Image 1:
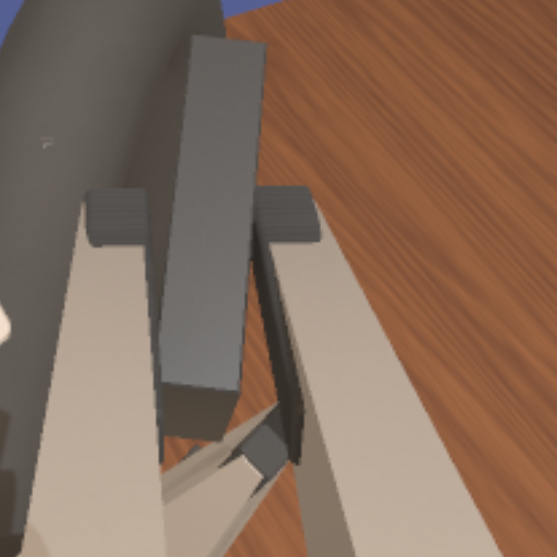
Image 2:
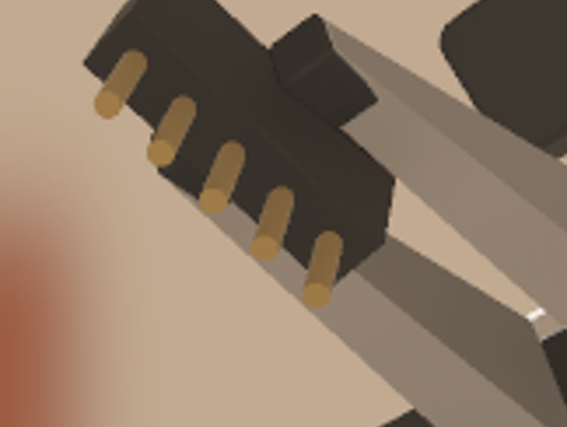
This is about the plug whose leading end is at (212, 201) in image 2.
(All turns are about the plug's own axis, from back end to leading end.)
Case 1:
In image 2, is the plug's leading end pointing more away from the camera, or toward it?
Toward

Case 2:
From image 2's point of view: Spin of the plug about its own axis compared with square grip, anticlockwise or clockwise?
Anticlockwise

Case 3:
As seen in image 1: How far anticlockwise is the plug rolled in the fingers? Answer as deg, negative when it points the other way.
-8

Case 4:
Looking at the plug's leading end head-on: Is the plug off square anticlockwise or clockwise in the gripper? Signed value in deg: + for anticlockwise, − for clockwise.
8

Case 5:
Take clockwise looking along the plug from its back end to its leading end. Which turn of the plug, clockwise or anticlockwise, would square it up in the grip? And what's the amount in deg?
8° anticlockwise
